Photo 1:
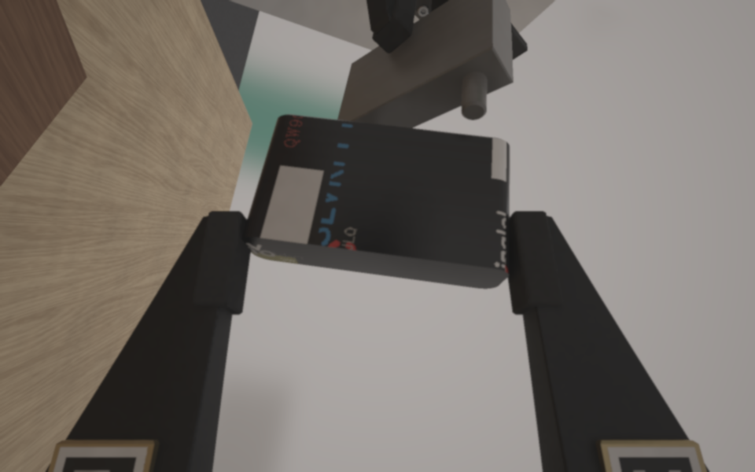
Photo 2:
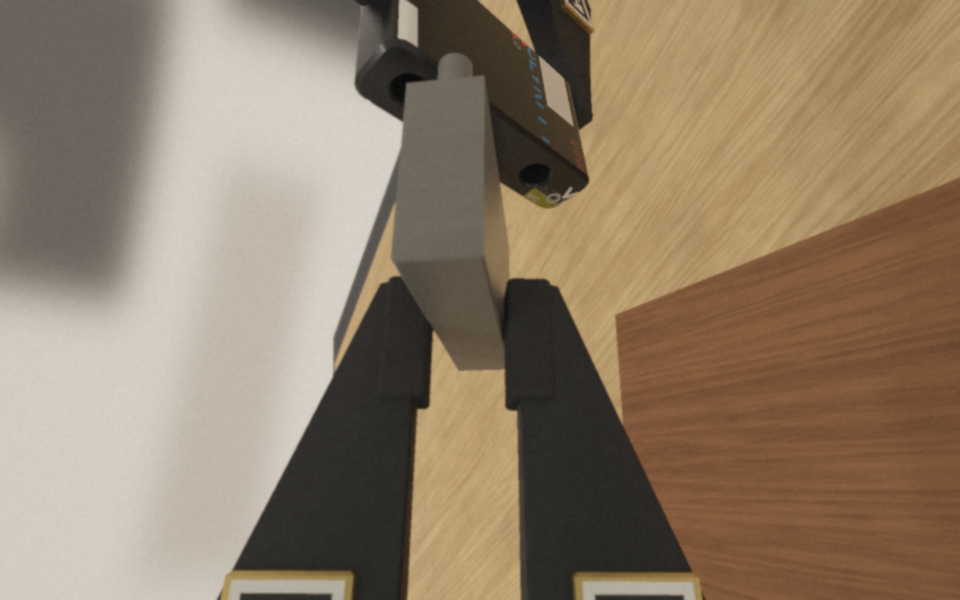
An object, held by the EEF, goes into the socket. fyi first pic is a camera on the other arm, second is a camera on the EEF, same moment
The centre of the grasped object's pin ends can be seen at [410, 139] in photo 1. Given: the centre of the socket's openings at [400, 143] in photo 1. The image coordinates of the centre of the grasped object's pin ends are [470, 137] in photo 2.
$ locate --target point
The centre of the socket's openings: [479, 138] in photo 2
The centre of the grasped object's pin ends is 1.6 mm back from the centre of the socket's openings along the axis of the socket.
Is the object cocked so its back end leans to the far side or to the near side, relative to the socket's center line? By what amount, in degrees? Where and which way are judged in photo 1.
Far side, 6 degrees
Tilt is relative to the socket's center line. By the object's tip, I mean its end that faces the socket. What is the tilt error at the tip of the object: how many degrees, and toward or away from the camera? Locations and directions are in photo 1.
6° toward the camera
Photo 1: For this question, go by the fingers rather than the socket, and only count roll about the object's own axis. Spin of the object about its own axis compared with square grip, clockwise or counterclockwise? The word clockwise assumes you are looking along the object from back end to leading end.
Counterclockwise
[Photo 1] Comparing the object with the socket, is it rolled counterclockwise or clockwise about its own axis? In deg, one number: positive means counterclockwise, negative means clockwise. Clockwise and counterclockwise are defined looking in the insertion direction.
-40
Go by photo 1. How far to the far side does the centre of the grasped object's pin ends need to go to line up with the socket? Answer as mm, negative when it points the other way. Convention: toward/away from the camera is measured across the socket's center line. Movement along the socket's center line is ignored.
-0.1
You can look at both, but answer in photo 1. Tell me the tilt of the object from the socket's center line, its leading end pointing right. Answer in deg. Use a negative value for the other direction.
0
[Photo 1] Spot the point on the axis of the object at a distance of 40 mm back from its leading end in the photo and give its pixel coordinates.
[422, 44]
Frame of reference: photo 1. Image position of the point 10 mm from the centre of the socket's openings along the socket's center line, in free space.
[404, 113]
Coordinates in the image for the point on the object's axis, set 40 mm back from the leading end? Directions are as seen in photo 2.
[467, 313]
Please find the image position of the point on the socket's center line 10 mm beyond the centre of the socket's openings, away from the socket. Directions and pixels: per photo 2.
[482, 173]
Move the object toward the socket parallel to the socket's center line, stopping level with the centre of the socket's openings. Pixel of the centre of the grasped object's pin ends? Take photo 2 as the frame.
[470, 132]
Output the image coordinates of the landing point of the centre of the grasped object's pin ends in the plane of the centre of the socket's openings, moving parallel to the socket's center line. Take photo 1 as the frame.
[410, 144]
